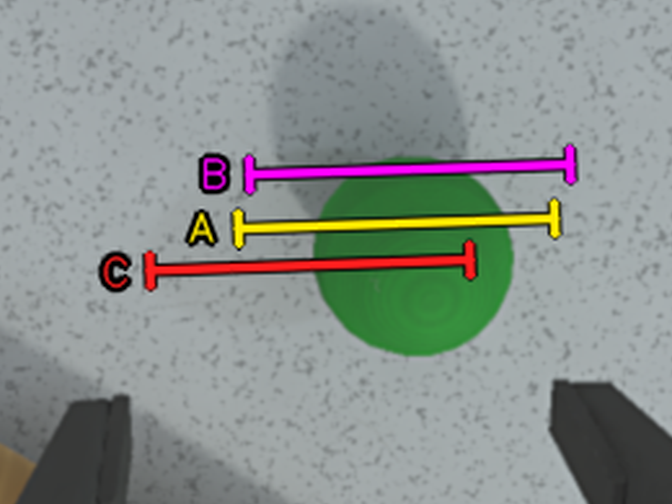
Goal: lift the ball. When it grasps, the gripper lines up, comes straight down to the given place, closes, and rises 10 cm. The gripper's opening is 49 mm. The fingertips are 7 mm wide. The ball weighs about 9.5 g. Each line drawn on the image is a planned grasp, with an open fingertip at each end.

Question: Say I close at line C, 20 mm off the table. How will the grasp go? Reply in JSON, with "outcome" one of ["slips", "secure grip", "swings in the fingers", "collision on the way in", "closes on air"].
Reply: {"outcome": "collision on the way in"}
